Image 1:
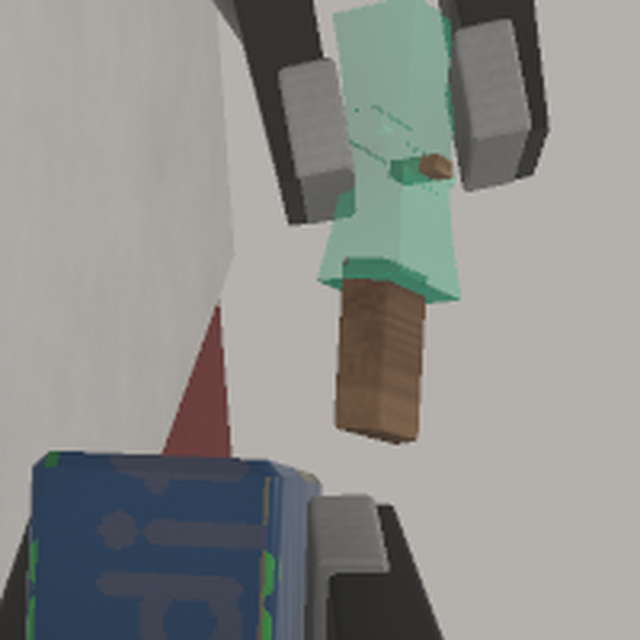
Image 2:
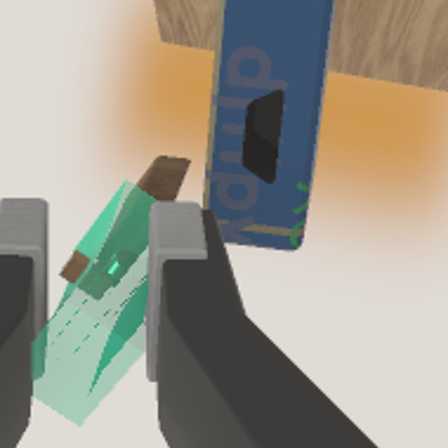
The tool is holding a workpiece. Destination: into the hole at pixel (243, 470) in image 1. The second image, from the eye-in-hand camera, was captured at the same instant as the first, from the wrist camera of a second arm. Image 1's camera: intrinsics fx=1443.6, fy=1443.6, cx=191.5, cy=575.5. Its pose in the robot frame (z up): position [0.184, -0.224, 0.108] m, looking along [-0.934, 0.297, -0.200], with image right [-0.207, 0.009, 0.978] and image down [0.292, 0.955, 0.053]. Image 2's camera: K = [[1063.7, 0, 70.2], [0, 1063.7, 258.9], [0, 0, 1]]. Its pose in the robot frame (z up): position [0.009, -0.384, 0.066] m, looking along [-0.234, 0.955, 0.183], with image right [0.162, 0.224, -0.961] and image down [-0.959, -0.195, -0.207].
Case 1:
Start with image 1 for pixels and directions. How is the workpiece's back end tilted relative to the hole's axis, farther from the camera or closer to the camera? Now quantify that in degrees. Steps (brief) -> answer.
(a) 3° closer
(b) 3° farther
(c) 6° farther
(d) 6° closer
Tip at [381, 436]
50 mm back along its center line: [401, 95]
If it were straight, that would be at [399, 84]
The difference has a component of 9.5 px farther from the camera
At about 1.95 px/mm, that's 9.5 / 1.95 = 4.9 mm
Its back end leans asin(4.9 / 50) = 6° that way, so its tip points closer to the camera
Final answer: c
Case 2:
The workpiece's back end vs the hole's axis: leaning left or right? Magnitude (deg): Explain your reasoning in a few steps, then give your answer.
Tip at [381, 436]
50 mm back along its center line: [401, 95]
If it were straight, that would be at [399, 84]
The difference has a component of 3.6 px right
At about 6.99 px/mm, that's 3.6 / 6.99 = 0.5 mm
Its back end leans asin(0.5 / 50) = 1° that way, so its tip points left
Final answer: Right, 1°
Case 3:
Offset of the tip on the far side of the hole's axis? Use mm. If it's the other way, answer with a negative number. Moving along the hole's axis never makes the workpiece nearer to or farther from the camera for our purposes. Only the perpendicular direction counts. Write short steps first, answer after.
Image 1: tip at [381, 436], hole at [243, 470]
Image 2: tip at [154, 184], hole at [261, 136]
Let g be the gap along the axis, d the offset away from image 1's camera, and s the offset to the right in image 1
s ≈ 19.4 mm
In image 1 it looks 5.7 mm out along the axis: 1.0 g - 0.01 d = 5.7
In image 2 it looks 14.6 mm out along the axis: 0.33 g + 0.92 d + 0.22 s = 14.6
Solving: g = 5.8 mm, d = 9.2 mm
Final answer: +9.2
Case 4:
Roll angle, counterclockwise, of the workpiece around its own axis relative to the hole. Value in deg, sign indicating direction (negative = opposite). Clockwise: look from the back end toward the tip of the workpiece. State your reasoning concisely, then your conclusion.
Across its tip, its midline runs from [365, 436] to [398, 435]
Matched to the hole, that would run from [362, 435] to [401, 436]
So it's rolled about 31° clockwise
Final answer: -31
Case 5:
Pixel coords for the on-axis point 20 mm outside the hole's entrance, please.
[249, 325]
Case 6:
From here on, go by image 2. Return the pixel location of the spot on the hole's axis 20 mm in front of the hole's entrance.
[250, 173]
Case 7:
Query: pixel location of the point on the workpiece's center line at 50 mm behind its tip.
[89, 328]
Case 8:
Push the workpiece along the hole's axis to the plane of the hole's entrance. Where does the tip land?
[160, 173]
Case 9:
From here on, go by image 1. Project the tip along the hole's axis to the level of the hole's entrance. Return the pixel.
[379, 476]
